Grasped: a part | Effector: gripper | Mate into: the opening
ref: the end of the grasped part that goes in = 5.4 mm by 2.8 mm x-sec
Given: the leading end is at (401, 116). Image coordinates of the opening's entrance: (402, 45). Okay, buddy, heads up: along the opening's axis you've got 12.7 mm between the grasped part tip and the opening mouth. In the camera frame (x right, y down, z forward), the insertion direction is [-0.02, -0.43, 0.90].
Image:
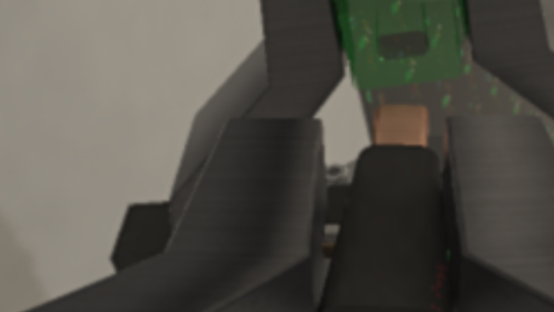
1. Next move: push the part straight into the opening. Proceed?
No. Swing the part's back end 4° to the right, pivoting on its leading end. Turn it 8° anticlockwise, as seen from its back end. Move the part 1.2 mm toward the viewer. Then guide it straight in.
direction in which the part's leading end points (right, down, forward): [0.05, -0.41, 0.91]
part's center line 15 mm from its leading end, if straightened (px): (406, 210)
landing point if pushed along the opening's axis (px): (398, 55)
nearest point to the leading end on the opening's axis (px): (405, 106)
